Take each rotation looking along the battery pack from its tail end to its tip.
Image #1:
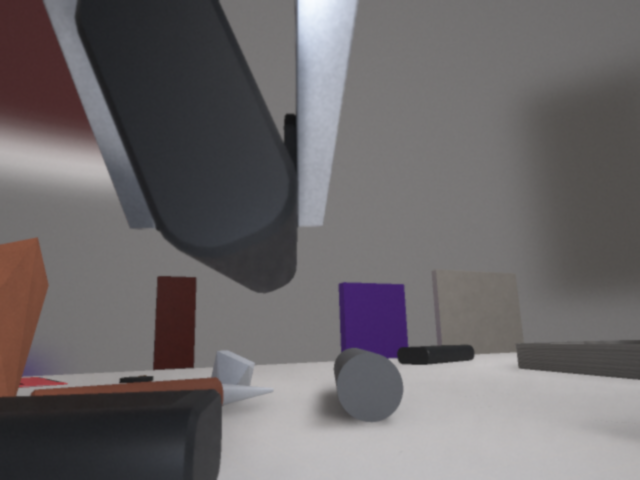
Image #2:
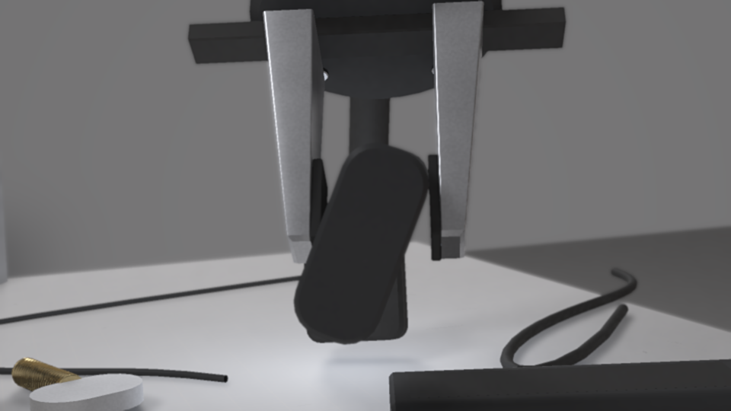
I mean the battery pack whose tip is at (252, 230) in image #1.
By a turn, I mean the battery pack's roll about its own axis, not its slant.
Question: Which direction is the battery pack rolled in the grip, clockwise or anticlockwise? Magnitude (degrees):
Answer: 23° anticlockwise
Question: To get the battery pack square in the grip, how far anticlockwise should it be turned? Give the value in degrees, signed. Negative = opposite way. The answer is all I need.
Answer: -23
